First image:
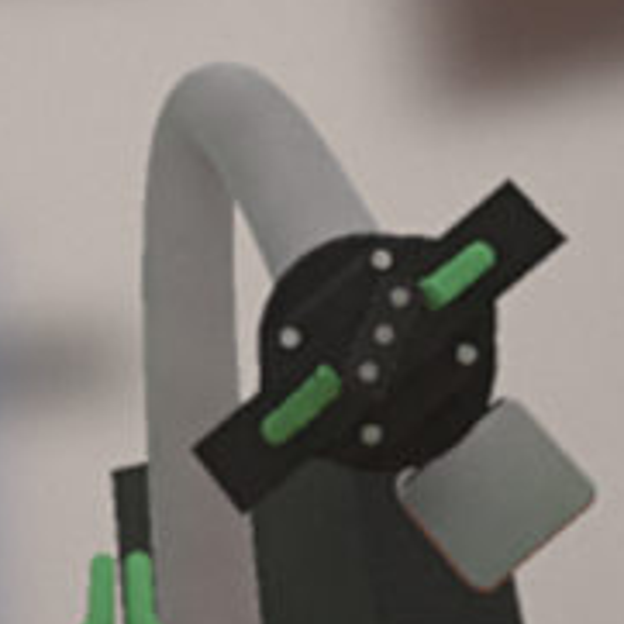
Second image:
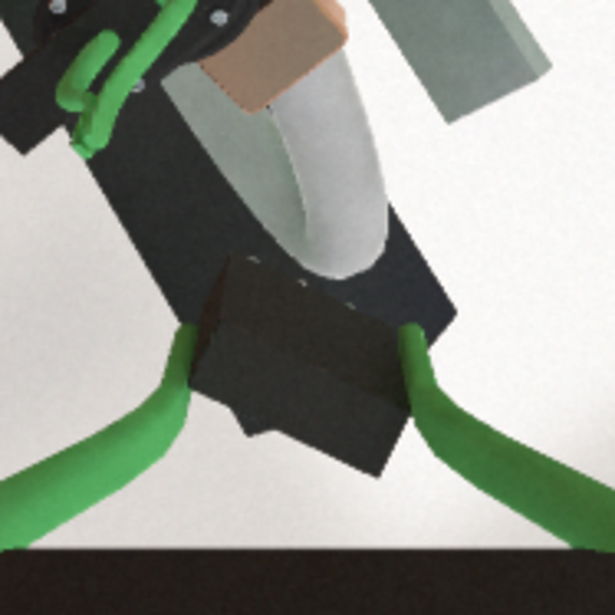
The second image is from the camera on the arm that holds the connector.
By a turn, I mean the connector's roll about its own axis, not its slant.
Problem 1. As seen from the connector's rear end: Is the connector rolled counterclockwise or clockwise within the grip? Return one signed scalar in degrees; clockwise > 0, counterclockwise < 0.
+26

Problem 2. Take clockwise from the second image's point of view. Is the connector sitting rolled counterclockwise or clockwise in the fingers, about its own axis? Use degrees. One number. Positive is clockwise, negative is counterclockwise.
+26

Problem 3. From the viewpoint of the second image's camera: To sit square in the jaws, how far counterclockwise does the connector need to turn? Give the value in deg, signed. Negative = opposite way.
+26

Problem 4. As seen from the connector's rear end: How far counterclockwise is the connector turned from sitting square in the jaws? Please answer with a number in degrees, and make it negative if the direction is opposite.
-26
